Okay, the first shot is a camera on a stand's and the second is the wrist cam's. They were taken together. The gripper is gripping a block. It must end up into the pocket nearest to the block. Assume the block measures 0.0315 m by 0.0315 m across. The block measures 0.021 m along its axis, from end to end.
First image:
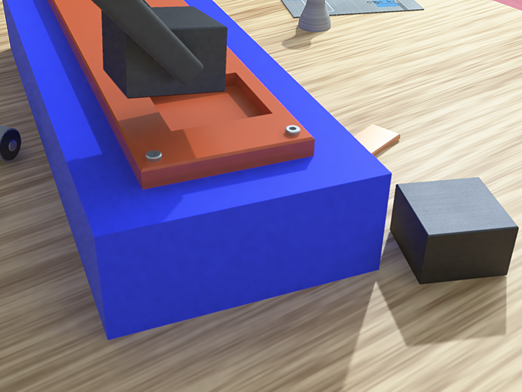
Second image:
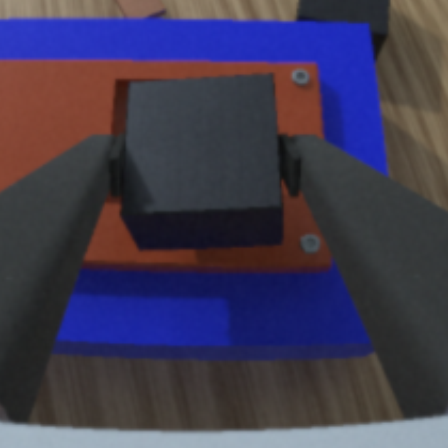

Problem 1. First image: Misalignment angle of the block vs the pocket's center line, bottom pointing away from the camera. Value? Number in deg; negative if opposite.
-8.3
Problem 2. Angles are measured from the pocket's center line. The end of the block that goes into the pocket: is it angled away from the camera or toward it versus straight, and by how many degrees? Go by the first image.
Toward the camera, 8.3°
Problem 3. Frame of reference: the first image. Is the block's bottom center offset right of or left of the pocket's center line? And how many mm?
left, 14.3 mm
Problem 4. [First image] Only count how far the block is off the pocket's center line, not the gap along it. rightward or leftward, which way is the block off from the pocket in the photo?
leftward
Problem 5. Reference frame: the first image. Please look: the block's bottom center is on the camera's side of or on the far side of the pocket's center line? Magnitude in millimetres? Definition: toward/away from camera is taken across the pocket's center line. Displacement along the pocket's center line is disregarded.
camera's side, 12.3 mm
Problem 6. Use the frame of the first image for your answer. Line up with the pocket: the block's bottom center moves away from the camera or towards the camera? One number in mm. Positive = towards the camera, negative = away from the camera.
-12.3
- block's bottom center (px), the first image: (162, 81)
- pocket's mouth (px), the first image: (205, 99)
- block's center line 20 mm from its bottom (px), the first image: (162, 19)
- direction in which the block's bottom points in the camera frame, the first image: [-0.06, 0.91, 0.42]
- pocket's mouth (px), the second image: (179, 139)
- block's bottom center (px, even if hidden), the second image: (210, 185)
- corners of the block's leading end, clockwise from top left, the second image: (147, 131), (273, 123), (280, 244), (141, 250)
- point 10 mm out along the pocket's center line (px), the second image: (178, 122)
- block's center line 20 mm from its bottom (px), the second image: (200, 141)
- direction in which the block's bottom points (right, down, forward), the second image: [0.12, 0.54, 0.83]
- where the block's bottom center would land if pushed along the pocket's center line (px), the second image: (208, 203)
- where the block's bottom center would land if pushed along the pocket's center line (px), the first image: (164, 117)
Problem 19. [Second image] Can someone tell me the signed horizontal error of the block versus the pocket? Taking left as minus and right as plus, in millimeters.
+7.6 mm
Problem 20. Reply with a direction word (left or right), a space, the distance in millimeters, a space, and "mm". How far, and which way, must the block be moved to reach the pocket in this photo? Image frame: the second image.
left 7.6 mm
